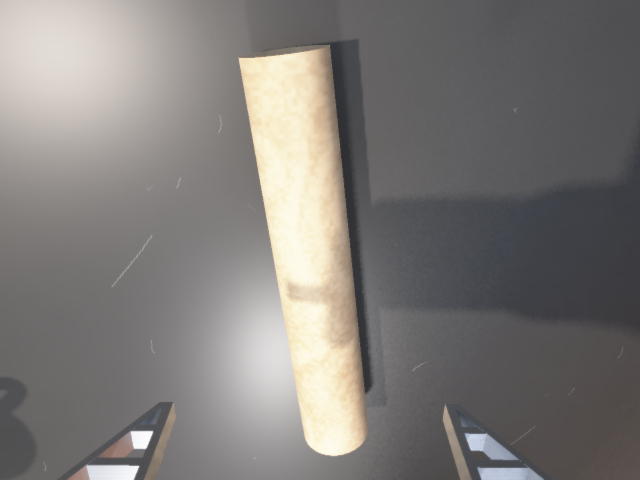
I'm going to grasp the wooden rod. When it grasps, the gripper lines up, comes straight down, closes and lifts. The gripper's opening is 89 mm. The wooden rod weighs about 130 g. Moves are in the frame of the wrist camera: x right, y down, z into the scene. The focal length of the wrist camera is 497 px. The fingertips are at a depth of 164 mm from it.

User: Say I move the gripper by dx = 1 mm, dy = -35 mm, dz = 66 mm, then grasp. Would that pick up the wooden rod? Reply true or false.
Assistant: false
